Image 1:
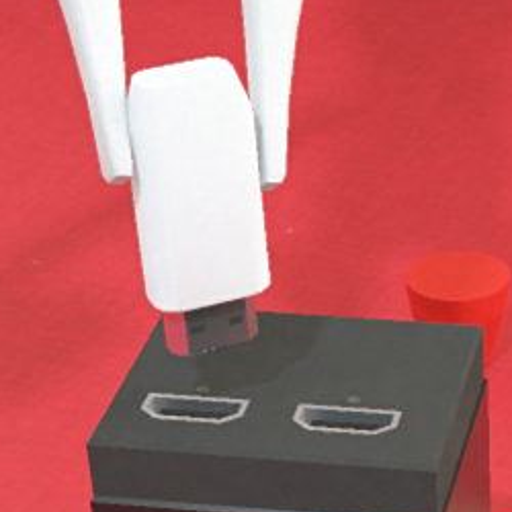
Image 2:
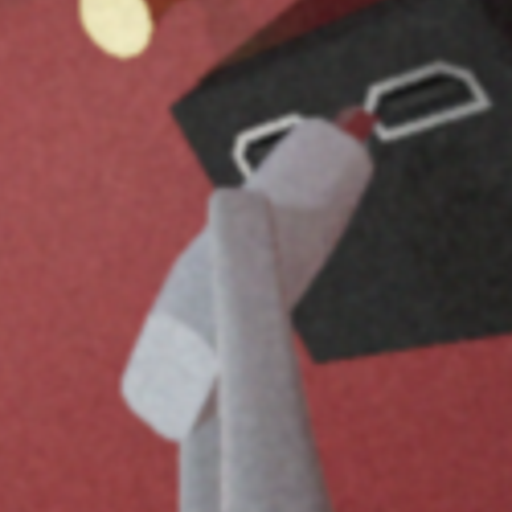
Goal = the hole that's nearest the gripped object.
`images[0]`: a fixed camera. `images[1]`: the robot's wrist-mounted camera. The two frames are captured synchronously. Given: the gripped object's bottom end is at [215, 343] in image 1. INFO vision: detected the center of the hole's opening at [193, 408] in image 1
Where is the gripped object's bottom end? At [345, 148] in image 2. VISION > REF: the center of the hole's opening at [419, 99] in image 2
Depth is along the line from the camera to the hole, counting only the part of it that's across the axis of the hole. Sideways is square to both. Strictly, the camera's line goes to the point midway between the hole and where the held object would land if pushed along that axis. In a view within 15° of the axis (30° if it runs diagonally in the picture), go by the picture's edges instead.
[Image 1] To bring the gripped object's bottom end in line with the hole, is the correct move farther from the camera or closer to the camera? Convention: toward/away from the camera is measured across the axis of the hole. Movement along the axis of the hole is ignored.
farther
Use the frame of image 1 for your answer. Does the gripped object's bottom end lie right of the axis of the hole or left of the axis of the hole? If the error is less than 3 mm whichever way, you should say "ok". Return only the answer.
right
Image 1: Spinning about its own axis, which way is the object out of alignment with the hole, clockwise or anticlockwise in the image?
It's out anticlockwise.
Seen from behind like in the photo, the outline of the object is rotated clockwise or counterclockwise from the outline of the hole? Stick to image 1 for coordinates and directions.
counterclockwise
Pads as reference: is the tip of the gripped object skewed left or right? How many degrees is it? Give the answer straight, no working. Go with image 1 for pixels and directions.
right, 15.3 degrees
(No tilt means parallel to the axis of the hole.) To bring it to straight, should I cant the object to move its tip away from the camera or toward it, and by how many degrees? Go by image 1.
Tip away from the camera, 2.3°
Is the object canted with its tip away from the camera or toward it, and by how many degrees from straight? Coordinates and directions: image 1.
Tip toward the camera, 2.3°
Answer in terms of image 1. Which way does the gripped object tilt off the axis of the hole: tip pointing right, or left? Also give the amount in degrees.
right, 0.9 degrees
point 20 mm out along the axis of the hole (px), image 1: [181, 298]
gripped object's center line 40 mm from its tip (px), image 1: [185, 100]
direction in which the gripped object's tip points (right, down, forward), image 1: [0.04, 0.85, 0.52]
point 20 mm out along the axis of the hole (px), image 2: [357, 172]
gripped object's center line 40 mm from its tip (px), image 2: [189, 349]
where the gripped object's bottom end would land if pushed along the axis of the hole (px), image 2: [385, 103]
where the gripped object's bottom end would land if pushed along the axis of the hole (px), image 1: [222, 414]
